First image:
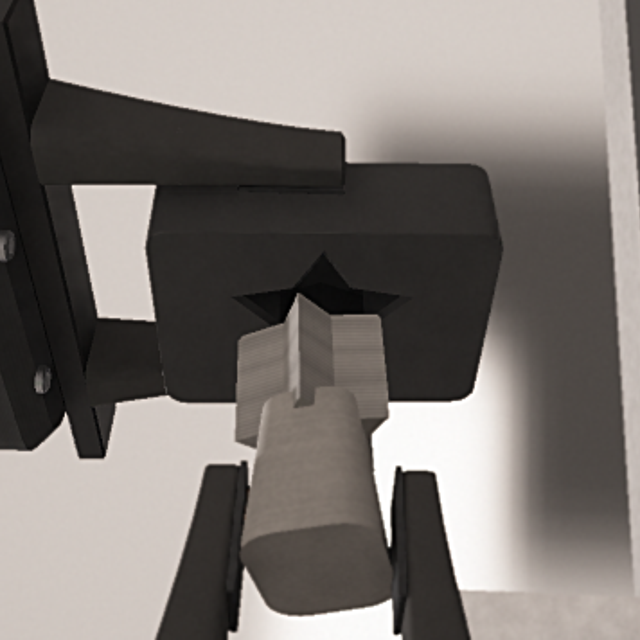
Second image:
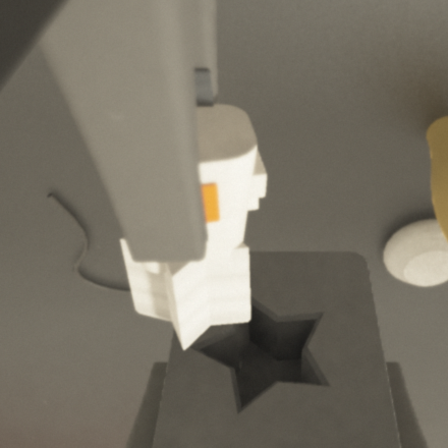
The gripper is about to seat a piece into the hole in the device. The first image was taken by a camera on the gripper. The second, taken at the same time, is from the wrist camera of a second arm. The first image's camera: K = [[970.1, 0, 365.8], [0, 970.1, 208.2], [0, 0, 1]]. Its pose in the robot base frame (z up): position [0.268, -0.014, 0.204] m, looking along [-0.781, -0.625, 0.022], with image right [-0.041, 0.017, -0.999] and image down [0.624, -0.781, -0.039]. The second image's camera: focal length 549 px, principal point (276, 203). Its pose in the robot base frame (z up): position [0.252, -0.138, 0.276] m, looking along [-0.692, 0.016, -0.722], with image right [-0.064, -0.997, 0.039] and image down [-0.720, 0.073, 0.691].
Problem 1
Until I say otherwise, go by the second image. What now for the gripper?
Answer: Twist the piece 13° clockwise, as seen from its back end. Shift the piece 13 mm to the right. Then slide it straight in.
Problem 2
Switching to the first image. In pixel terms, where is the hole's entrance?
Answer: (322, 316)
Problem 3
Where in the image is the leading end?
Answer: (313, 339)
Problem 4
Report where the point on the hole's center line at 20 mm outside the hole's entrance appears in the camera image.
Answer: (323, 415)
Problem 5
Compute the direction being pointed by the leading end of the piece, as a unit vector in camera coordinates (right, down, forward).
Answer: [-0.07, -0.68, 0.73]
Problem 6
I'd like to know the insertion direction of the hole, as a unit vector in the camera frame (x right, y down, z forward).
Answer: [-0.04, -0.68, 0.74]
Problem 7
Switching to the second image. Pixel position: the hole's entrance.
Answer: (265, 346)
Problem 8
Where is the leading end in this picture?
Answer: (197, 303)
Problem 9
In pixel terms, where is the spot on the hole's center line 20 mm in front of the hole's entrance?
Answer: (264, 280)
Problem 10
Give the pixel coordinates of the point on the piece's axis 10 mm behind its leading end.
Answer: (192, 265)
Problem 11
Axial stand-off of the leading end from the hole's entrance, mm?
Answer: 15 mm
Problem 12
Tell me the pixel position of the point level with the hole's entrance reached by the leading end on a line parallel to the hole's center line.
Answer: (203, 353)
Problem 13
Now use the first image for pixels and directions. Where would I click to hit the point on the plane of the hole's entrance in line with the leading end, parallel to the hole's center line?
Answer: (313, 264)
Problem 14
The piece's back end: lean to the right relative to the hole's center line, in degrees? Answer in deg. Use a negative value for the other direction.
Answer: 1
